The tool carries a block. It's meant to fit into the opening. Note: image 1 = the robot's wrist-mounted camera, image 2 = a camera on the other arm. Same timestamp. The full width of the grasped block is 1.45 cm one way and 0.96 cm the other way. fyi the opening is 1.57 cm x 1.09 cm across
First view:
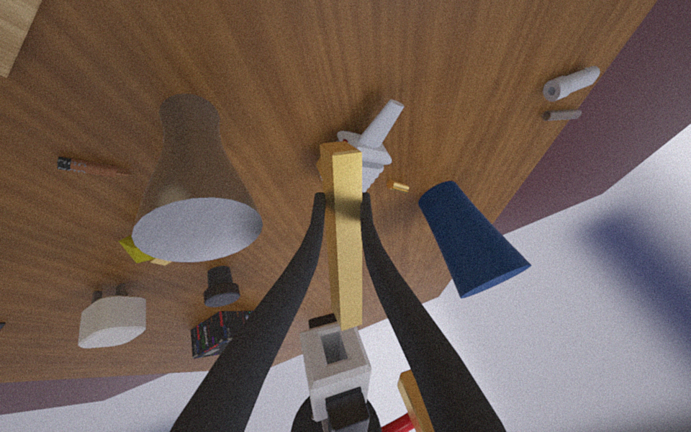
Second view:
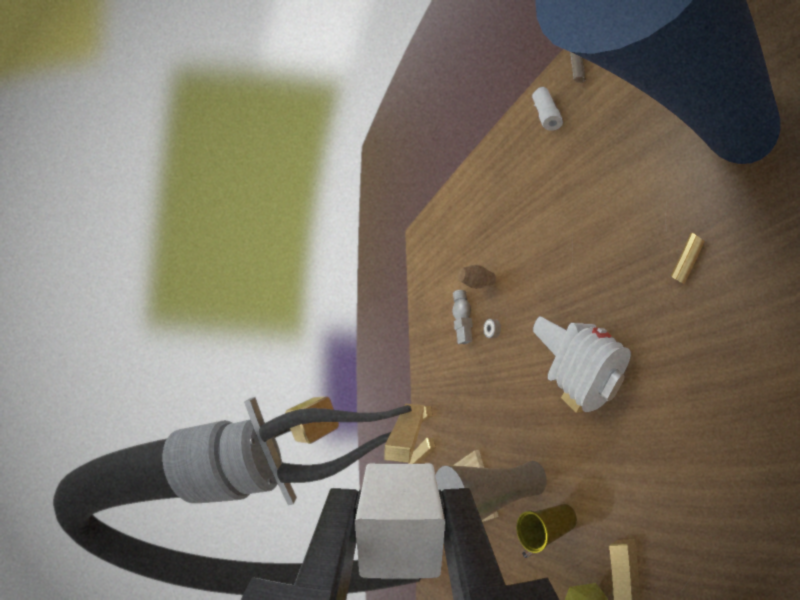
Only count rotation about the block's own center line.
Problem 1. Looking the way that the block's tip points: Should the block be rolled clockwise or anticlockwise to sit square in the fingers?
clockwise

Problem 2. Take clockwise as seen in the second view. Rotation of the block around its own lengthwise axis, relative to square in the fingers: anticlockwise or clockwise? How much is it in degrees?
clockwise, 20°
